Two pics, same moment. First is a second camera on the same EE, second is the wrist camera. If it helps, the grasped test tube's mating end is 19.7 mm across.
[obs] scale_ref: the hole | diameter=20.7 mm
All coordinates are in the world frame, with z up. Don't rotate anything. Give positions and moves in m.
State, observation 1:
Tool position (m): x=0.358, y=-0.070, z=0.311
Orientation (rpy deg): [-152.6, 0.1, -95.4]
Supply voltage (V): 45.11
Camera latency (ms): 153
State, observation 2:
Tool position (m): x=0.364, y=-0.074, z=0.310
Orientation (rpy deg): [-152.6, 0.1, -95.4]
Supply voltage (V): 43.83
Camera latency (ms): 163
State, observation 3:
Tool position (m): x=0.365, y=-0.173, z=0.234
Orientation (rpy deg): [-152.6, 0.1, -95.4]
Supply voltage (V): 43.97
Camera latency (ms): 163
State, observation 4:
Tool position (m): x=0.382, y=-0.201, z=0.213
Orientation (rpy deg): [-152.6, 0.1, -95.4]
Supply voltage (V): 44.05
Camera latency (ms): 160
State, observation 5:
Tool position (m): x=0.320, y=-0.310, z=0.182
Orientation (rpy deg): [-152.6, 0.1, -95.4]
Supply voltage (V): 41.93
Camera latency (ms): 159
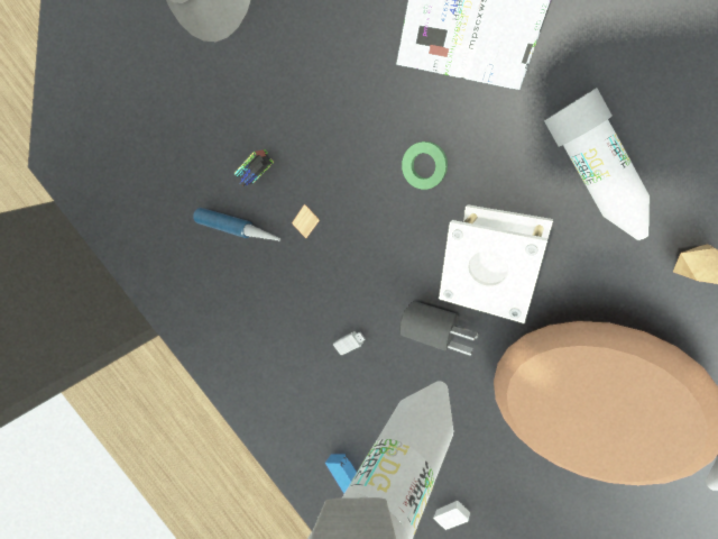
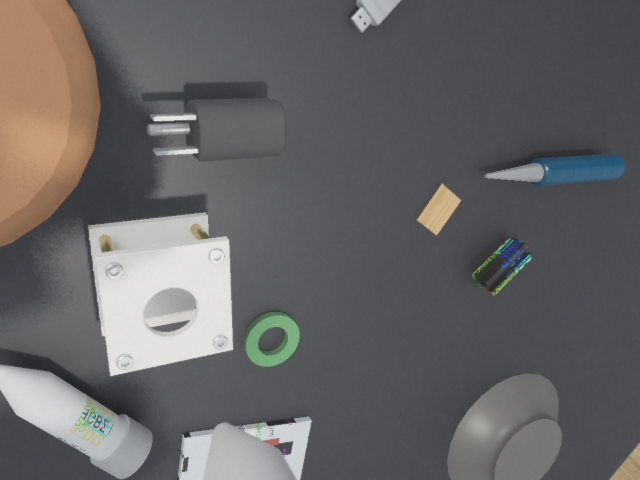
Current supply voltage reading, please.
41.93 V
